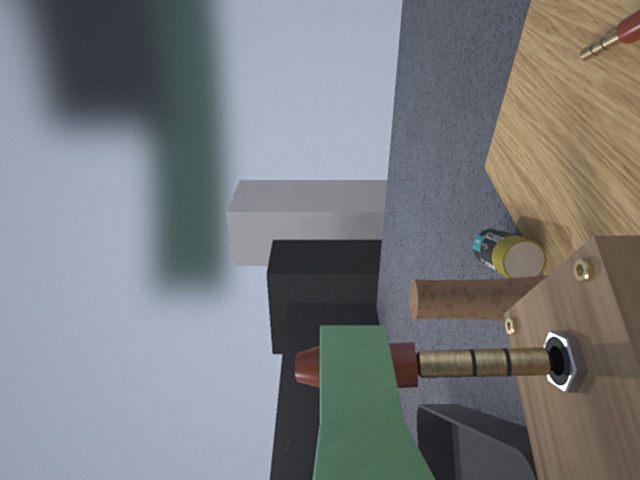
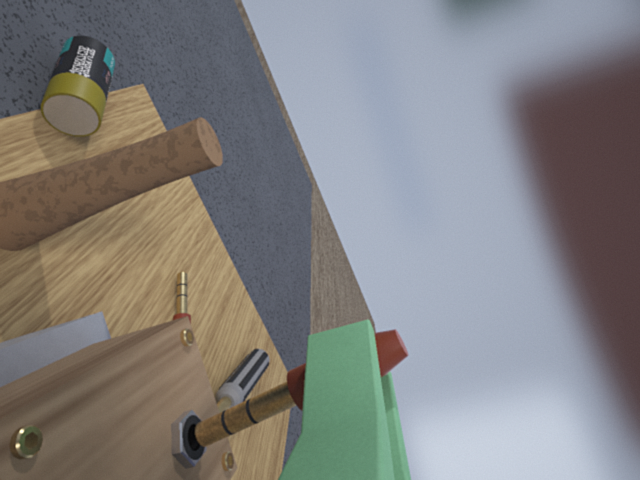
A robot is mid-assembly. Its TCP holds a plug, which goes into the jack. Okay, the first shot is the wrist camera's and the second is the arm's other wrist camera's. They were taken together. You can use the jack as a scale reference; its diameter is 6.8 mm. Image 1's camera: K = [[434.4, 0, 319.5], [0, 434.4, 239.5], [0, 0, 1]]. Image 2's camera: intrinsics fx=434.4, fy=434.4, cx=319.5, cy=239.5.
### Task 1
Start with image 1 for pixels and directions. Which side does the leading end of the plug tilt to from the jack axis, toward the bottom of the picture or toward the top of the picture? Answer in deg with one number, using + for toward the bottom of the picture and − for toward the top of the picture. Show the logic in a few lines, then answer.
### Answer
Leading end at [549, 360]
50 mm back along its center line: [334, 366]
If it were straight, that would be at [331, 360]
The difference has a component of 5.6 px toward the bottom of the picture
At about 4.34 px/mm, that's 5.6 / 4.34 = 1.3 mm
Its tail end leans asin(1.3 / 50) = 1° that way, so its leading end points toward the top of the picture
Final answer: -1
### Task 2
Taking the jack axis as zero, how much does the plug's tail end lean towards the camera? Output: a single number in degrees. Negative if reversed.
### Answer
-10
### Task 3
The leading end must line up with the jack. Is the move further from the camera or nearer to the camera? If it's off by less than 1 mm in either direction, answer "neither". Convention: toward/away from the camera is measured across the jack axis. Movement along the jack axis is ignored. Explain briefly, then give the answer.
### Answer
Image 1: leading end at [549, 360], jack at [556, 360]
Image 2: leading end at [199, 435], jack at [194, 437]
Let g be the gap along the axis, d the offset away from image 1's camera, and s the offset downward in image 1
s ≈ 0.0 mm
In image 1 it looks 1.5 mm out along the axis: 0.89 g + 0.47 d = 1.5
In image 2 it looks -0.1 mm across the axis (down is positive): -0.98 d + 0.17 s = -0.1
Solving: g = 1.6 mm, d = 0.1 mm
Final answer: neither
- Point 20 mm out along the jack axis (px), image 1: [469, 360]
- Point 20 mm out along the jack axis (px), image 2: [263, 421]
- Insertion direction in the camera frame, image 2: [-0.94, 0.29, 0.19]
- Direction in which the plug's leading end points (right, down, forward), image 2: [-0.87, 0.46, 0.17]
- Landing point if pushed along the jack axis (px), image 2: [194, 436]
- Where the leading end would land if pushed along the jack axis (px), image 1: [556, 360]
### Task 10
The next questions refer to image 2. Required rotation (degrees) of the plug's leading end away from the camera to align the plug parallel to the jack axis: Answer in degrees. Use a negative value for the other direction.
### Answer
-3
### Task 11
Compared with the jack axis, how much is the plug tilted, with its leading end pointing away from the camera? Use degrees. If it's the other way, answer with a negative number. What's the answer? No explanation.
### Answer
3
